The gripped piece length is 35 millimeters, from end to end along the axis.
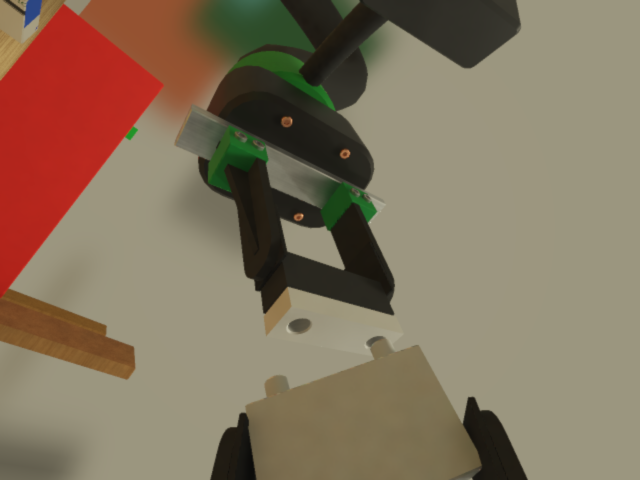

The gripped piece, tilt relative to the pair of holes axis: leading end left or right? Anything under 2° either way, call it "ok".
Left

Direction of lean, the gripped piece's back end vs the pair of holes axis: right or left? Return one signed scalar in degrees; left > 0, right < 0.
-4.2

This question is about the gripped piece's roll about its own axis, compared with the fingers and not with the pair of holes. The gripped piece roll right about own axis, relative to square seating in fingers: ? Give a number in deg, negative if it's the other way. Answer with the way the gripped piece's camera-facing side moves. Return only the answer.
+1.9

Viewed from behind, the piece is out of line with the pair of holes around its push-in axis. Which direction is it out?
Counterclockwise

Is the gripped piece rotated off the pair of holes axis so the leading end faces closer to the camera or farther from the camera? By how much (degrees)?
4.5° closer

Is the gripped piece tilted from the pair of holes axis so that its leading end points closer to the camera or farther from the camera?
Closer

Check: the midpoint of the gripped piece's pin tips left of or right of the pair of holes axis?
Left

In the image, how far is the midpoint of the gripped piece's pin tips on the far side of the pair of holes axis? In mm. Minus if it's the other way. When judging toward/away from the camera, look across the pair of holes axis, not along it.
-6.1

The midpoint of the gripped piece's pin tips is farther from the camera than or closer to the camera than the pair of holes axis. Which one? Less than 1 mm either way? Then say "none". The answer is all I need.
Closer

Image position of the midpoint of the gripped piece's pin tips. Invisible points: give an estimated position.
(328, 361)

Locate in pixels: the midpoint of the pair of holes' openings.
(340, 335)

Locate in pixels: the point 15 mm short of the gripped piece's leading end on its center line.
(348, 417)

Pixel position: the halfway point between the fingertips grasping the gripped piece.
(357, 425)

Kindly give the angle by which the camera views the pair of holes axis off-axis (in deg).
58.9

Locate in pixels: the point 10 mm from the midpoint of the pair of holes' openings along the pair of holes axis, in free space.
(349, 365)

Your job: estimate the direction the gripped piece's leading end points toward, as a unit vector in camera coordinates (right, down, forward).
[-0.30, -0.67, 0.68]

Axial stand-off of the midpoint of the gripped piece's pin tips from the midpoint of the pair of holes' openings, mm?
10.3 mm

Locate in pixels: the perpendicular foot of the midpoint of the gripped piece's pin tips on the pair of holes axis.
(349, 366)

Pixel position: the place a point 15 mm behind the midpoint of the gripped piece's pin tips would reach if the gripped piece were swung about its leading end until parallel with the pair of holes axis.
(343, 417)
